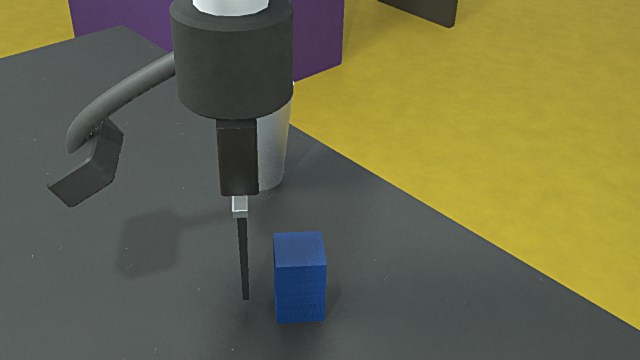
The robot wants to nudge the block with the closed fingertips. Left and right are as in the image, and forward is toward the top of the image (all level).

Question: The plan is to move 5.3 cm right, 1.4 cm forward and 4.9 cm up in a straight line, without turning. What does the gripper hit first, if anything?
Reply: The block
